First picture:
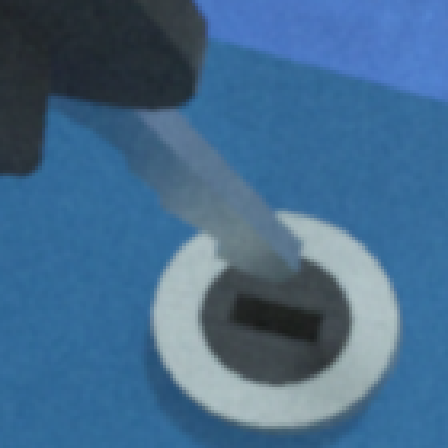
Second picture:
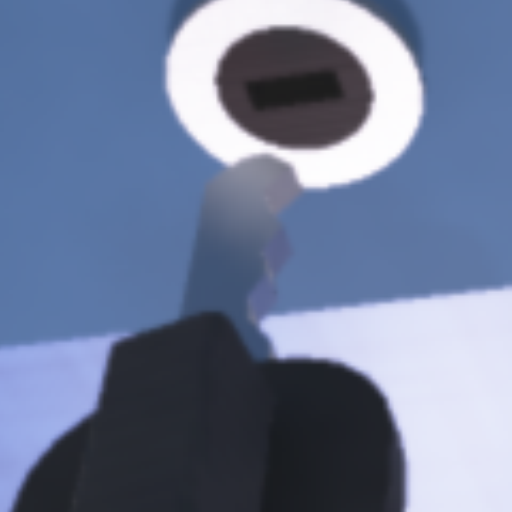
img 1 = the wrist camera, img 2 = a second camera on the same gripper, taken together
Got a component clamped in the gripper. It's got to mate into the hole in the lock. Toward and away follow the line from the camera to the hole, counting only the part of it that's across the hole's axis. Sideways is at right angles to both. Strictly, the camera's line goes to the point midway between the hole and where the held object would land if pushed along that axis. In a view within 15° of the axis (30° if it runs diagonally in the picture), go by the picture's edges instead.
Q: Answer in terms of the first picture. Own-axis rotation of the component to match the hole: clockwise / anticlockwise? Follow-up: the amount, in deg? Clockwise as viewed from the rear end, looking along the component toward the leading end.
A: Clockwise, 1°

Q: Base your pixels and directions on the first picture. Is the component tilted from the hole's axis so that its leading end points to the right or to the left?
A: Right

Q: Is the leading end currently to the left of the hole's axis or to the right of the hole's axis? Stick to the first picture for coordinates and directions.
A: Right
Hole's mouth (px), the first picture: [276, 318]
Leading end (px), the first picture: [273, 265]
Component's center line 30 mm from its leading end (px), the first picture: [70, 68]
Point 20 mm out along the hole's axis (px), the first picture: [195, 192]
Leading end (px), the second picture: [259, 167]
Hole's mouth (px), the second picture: [294, 90]
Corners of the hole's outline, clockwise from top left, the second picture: [242, 82], [335, 68], [345, 97], [254, 110]
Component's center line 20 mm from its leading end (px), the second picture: [236, 311]
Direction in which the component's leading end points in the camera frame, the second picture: [0.00, -0.58, 0.82]
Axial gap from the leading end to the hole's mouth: 8 mm
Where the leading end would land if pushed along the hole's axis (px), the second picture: [274, 103]
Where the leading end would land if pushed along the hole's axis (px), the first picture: [302, 313]

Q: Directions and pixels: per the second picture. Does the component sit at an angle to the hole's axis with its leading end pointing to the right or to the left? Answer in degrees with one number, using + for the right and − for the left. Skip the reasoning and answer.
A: -2

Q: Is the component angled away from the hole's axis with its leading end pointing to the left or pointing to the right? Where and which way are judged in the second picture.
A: Left
